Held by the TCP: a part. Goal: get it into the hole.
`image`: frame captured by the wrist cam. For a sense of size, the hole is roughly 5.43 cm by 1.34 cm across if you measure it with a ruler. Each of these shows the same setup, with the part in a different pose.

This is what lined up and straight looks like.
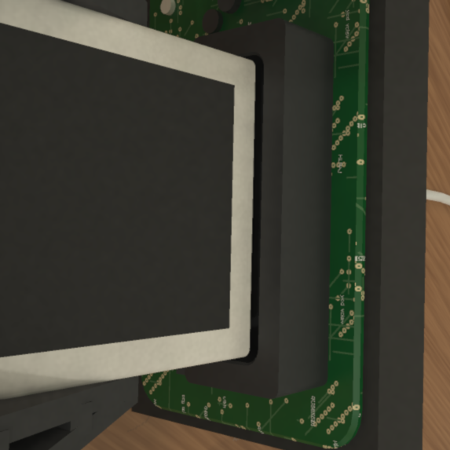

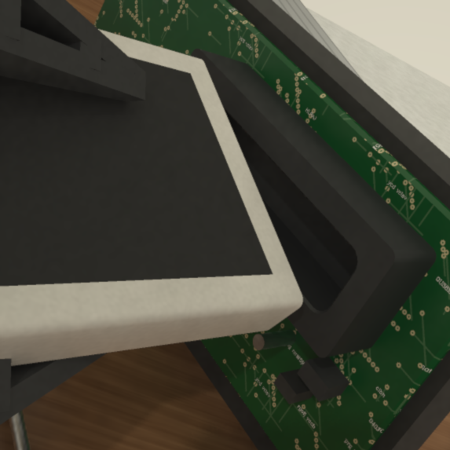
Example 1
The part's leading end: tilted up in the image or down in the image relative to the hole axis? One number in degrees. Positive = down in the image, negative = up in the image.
0

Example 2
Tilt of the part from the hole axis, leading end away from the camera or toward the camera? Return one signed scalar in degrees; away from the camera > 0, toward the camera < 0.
0

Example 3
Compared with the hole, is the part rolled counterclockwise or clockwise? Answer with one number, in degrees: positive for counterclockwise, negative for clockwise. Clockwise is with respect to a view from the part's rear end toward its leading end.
-19

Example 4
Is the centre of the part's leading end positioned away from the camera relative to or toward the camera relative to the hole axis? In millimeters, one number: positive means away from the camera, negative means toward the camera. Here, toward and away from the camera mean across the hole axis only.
-0.6

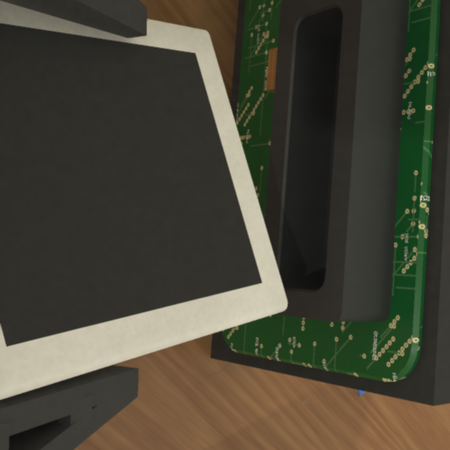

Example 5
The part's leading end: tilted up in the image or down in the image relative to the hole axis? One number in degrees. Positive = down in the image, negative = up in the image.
-9

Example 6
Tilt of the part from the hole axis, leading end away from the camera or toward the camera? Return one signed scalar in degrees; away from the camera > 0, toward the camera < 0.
12

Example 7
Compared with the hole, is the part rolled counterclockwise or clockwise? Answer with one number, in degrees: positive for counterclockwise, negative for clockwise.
16

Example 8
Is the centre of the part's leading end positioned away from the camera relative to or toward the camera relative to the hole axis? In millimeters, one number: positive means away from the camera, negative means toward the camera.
2.4

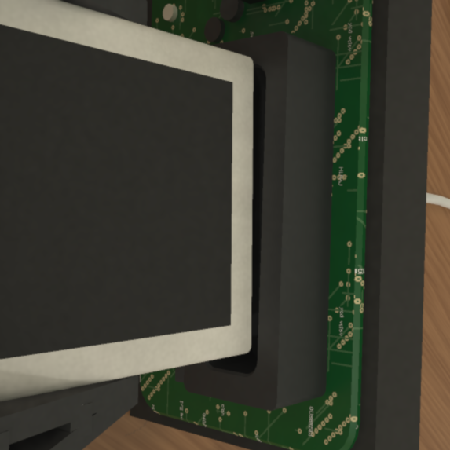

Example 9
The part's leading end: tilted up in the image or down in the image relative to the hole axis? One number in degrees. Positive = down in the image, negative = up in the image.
-1

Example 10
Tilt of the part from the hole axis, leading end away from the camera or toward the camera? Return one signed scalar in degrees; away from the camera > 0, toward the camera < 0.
0

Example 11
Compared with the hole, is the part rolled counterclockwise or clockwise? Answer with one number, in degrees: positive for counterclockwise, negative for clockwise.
1

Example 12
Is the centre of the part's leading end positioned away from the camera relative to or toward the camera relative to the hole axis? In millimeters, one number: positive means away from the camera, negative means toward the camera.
0.0

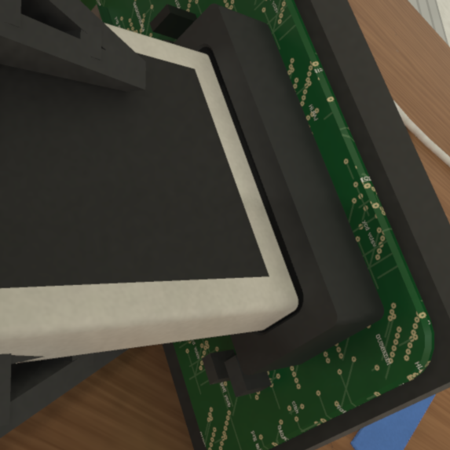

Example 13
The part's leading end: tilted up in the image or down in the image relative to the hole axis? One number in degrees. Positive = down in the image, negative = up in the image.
0

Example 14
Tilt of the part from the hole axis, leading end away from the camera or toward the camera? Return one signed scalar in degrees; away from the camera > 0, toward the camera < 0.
0

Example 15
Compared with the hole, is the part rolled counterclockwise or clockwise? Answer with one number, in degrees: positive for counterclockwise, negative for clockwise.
0

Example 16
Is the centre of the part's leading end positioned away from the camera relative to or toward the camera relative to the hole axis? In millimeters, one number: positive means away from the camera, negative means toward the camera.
-1.1

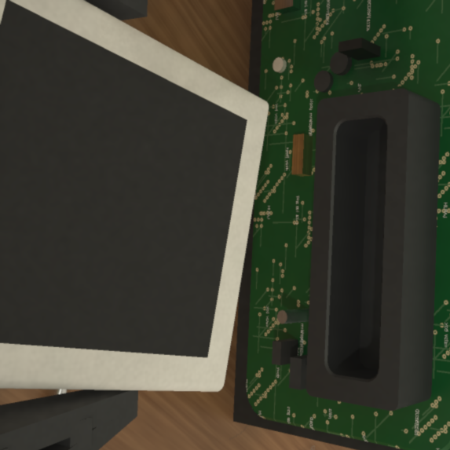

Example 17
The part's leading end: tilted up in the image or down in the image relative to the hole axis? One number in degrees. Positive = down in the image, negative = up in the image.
9

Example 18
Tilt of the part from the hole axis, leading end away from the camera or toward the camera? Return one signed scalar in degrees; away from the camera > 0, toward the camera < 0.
2

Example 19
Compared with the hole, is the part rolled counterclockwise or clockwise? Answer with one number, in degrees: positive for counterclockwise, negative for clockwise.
0

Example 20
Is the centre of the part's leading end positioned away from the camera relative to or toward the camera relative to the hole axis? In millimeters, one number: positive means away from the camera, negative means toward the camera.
6.8

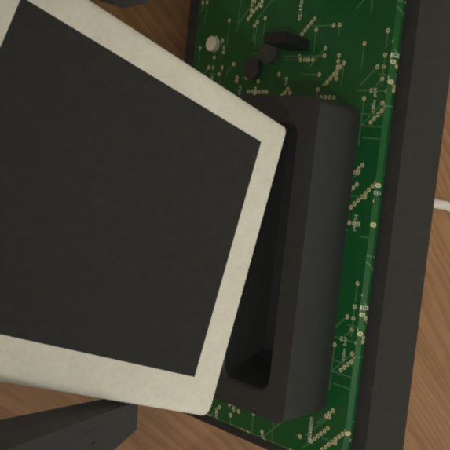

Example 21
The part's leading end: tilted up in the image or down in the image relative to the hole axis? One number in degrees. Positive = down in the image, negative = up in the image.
19

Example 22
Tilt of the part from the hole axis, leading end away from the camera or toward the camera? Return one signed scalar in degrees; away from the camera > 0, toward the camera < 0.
-3

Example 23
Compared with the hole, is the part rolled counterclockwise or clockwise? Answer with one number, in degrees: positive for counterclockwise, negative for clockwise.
7

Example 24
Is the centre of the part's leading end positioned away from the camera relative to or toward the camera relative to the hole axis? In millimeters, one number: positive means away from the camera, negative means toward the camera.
-10.2

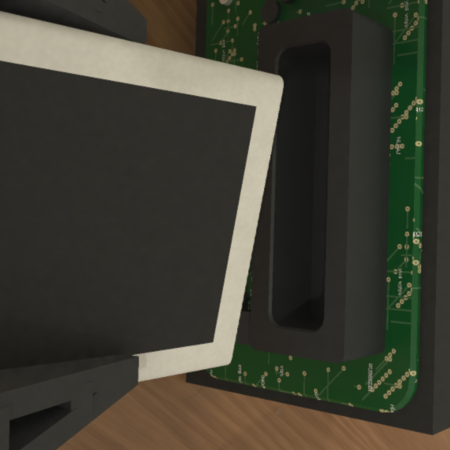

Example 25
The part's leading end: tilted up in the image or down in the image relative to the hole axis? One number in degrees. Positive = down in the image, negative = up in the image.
-2

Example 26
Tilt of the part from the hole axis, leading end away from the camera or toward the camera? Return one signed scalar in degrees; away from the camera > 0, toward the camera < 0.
-5

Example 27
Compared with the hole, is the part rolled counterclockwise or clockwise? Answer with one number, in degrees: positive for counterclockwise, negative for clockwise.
-16

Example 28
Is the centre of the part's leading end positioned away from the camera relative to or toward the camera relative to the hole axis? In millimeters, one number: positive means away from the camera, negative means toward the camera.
1.9
